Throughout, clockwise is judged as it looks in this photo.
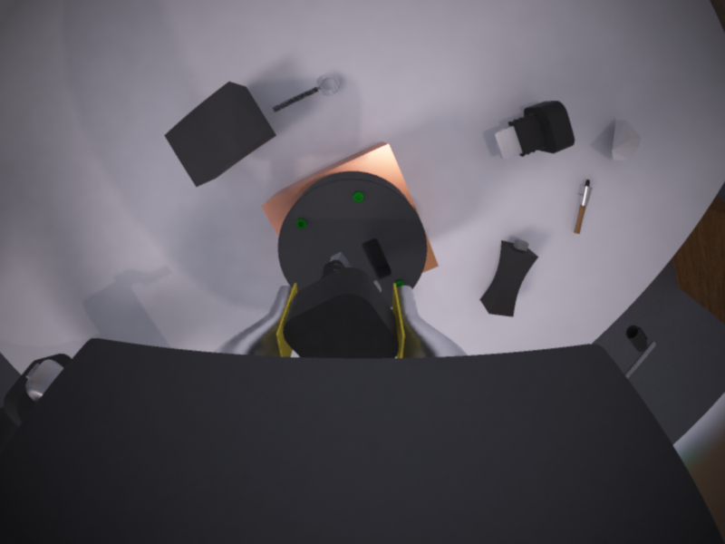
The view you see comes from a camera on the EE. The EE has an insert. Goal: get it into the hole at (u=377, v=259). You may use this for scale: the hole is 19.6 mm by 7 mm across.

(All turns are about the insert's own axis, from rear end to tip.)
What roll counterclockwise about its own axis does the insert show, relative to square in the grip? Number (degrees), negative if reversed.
30.7
